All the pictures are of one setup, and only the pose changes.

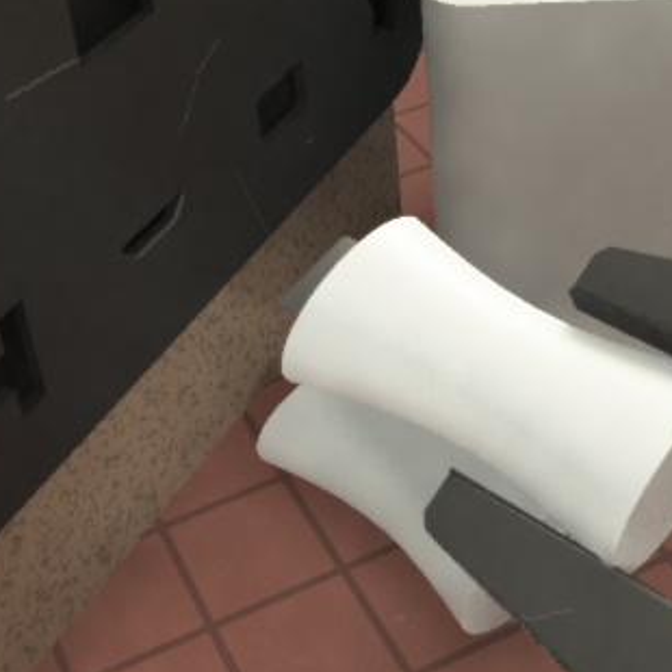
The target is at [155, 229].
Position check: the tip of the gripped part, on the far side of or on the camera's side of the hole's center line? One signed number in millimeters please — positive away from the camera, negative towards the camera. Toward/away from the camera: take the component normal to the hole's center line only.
0.0

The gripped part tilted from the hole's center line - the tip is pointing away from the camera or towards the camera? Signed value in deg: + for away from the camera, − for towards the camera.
7

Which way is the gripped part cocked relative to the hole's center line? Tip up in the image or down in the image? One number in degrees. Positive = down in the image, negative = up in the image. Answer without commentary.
-10

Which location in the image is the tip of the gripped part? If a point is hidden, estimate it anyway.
[312, 274]

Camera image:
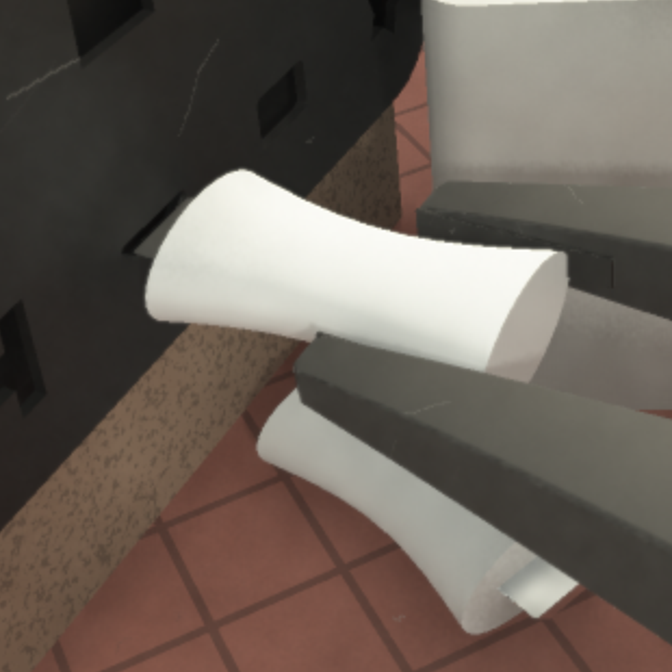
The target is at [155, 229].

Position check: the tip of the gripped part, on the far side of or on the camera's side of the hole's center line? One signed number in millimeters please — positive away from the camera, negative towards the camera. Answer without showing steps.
0.0

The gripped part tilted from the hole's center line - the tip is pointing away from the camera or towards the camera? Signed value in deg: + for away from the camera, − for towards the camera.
0

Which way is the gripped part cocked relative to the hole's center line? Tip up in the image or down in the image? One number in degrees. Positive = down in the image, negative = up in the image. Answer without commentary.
0

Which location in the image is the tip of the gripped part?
[162, 230]

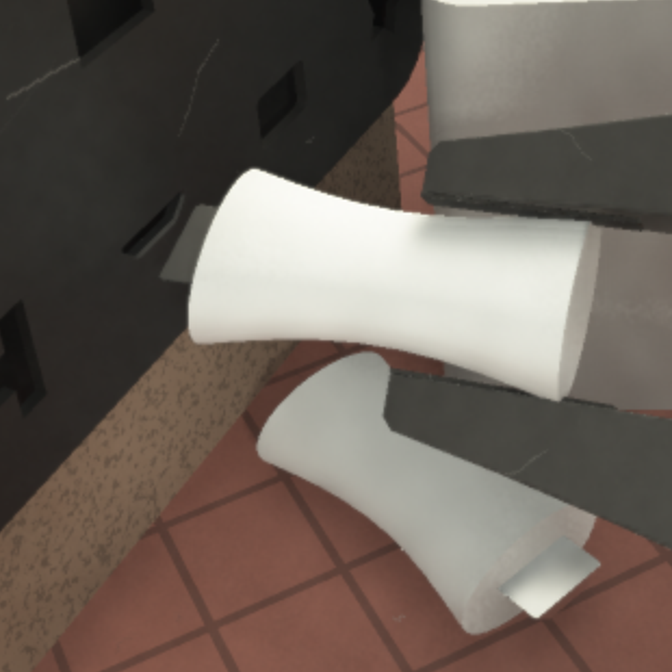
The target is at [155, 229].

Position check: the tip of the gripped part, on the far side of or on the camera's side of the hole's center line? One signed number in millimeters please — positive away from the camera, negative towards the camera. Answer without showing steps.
-3.0

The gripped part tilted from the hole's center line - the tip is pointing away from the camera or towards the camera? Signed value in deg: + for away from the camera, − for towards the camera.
-7

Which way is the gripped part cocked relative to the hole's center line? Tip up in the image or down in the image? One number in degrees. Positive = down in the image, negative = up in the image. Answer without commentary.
7

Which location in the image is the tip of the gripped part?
[179, 246]

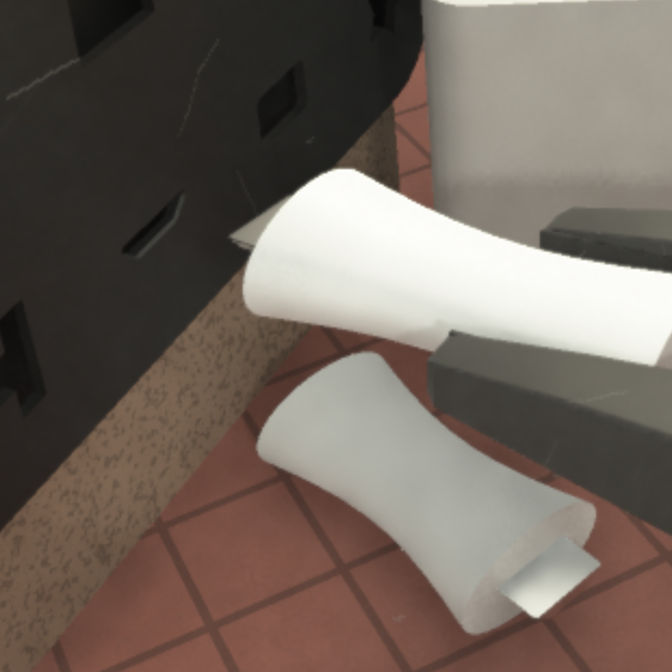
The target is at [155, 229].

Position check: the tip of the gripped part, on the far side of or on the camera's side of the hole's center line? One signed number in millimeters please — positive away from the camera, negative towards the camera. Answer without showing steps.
-12.5

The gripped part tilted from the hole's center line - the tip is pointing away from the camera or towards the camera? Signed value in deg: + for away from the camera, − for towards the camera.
1

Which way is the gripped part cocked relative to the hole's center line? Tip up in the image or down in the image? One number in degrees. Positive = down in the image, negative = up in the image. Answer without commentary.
-3

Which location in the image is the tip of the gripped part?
[259, 224]

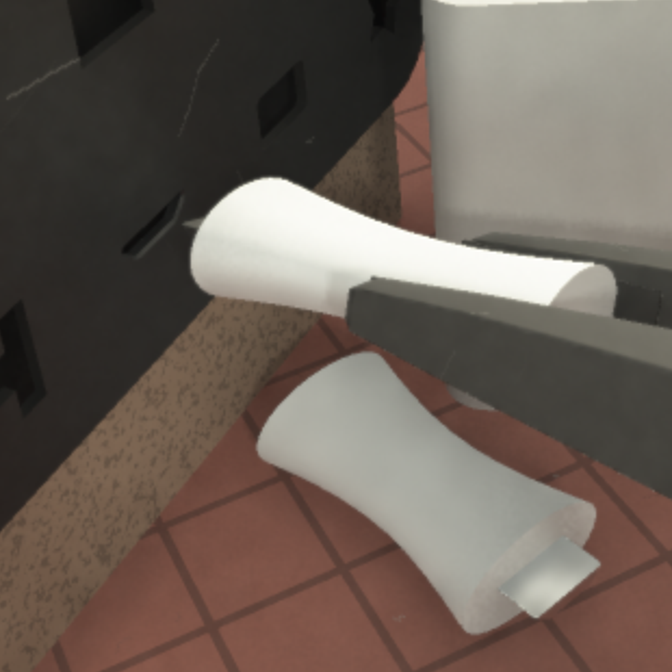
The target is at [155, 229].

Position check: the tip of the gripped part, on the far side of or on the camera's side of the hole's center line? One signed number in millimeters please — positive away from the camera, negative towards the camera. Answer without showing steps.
2.5

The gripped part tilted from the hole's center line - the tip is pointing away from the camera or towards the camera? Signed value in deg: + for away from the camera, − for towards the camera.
2

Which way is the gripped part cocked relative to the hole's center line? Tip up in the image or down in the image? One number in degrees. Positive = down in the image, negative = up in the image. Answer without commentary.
-1

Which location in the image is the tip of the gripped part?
[209, 224]

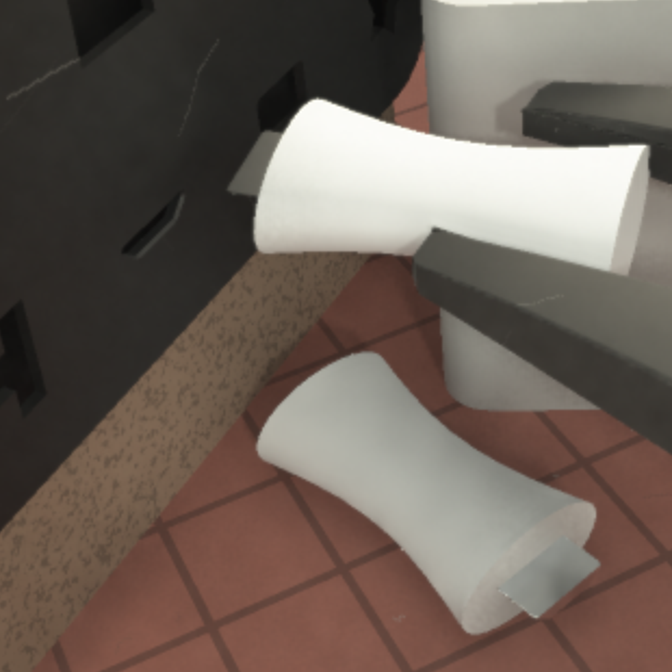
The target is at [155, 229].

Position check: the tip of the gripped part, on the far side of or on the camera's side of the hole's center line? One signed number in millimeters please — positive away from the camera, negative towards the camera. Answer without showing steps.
7.7

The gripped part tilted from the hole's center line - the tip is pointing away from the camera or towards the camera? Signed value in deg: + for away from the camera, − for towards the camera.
-7

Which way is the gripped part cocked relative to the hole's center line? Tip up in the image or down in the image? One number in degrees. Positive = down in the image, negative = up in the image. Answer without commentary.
5

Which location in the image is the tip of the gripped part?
[246, 166]

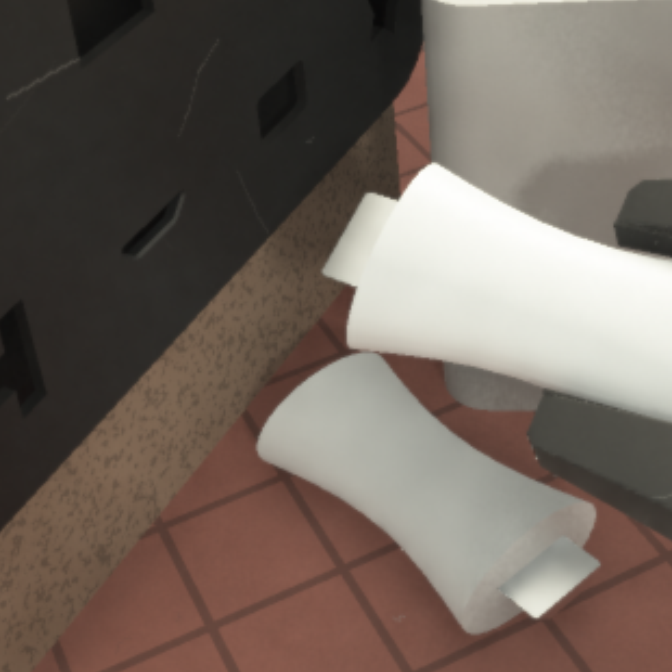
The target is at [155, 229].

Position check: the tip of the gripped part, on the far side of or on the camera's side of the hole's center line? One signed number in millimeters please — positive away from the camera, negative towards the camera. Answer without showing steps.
1.9

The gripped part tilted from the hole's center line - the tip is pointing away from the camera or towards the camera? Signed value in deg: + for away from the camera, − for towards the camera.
-4

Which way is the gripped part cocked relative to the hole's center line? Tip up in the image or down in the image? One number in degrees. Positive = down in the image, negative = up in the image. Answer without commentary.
-3

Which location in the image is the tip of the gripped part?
[345, 236]

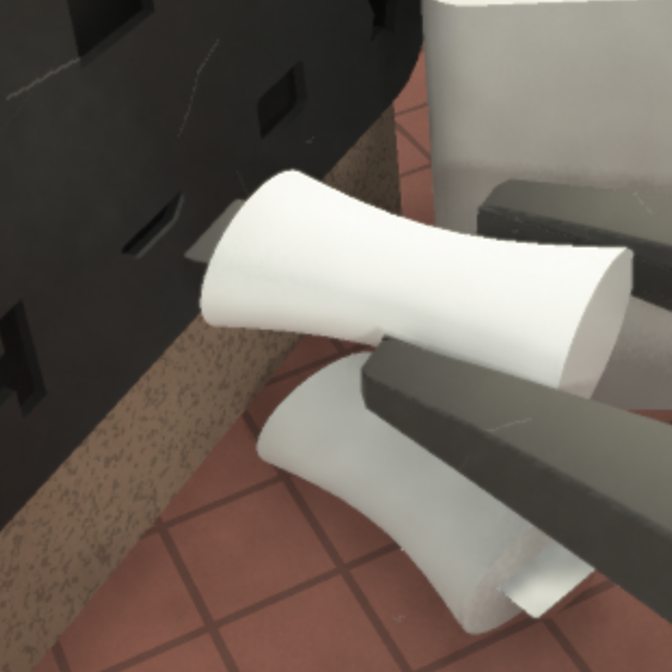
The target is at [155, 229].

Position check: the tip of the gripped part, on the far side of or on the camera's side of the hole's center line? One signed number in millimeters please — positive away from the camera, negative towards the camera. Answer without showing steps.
-1.2

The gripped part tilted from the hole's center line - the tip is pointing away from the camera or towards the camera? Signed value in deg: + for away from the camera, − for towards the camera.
-1

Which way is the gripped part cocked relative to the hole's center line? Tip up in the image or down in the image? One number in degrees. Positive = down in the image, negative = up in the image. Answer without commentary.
1

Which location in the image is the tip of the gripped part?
[211, 234]
